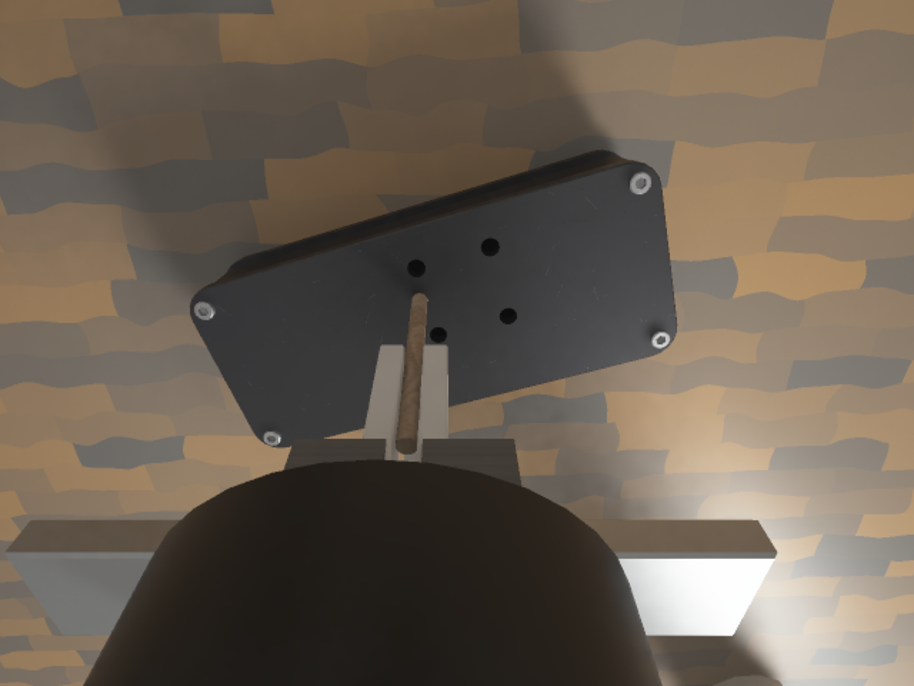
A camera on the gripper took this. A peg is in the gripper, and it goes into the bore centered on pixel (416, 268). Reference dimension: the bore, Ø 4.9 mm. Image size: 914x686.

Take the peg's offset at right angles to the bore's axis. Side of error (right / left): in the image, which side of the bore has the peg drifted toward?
Right
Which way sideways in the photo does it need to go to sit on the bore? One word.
left
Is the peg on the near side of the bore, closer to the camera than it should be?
No
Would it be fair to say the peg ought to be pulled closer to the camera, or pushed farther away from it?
pulled
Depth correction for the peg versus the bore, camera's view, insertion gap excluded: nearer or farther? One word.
nearer
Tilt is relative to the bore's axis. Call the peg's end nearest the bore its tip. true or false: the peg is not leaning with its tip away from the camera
true
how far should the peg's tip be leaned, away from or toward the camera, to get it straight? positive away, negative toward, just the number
+7°
